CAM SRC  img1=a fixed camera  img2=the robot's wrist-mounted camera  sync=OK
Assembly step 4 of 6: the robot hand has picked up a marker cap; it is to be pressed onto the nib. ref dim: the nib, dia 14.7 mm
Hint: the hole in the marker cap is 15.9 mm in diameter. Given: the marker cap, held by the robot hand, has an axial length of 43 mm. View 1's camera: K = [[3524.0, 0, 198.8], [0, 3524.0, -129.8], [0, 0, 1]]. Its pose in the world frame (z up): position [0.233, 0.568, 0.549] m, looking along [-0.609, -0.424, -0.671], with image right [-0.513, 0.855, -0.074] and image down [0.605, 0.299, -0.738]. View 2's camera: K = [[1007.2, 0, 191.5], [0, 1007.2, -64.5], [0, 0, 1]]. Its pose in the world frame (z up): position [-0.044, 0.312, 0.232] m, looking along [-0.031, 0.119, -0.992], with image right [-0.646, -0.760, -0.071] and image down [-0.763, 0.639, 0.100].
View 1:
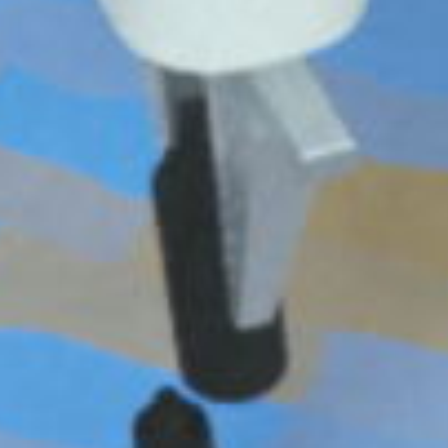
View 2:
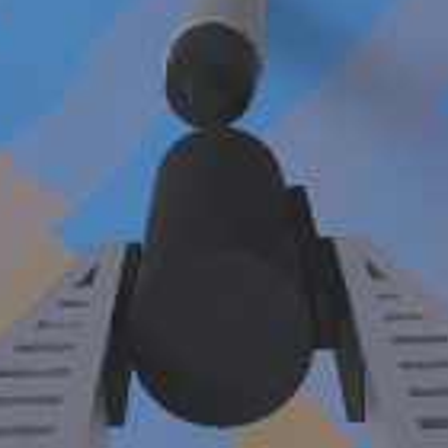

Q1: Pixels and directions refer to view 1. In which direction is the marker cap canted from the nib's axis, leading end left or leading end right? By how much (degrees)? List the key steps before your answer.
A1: Leading end at (233, 363)
30 mm back along its center line: (215, 238)
If it were straight, that would be at (221, 243)
The difference has a component of 4.5 px left
At about 6.21 px/mm, that's 4.5 / 6.21 = 0.7 mm
Its tail end leans asin(0.7 / 30) = 1° that way, so its leading end points right
So: 1 deg right
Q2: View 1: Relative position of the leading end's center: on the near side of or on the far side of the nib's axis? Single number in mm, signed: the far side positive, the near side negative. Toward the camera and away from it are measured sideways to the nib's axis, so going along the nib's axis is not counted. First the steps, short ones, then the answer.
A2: View 1: leading end at (233, 363), nib at (167, 396)
View 2: leading end at (219, 189), nib at (205, 101)
Let g be the gap along the axis, d the offset away from view 1's camera, and s the offset to the right in view 1
s ≈ 11.6 mm
In view 1 it looks 4.0 mm out along the axis: 0.64 g + 0.77 d - 0.01 s = 4.0
In view 2 it looks 4.5 mm across the axis (right is positive): 1.0 d - 0.03 s = 4.5
Solving: g = 0.6 mm, d = 4.8 mm
So: 4.8
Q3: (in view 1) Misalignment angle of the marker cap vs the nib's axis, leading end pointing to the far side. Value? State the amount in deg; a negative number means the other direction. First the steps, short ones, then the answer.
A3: Leading end at (233, 363)
30 mm back along its center line: (215, 238)
If it were straight, that would be at (221, 243)
The difference has a component of 5.9 px to the far side
At about 4.65 px/mm, that's 5.9 / 4.65 = 1.3 mm
Its tail end leans asin(1.3 / 30) = 2° that way, so its leading end points to the near side
So: -2
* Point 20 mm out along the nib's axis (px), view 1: (157, 317)
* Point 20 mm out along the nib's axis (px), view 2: (196, 144)
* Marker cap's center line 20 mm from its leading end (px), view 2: (219, 245)
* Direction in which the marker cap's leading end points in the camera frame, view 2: [0.02, -0.09, 1.00]
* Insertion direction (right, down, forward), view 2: [0.07, -0.10, 0.99]
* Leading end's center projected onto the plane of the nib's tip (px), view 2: (219, 187)
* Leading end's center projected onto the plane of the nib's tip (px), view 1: (234, 365)
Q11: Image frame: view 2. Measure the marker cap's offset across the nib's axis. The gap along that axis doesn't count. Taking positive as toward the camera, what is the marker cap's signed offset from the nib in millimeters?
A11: -12.0 mm
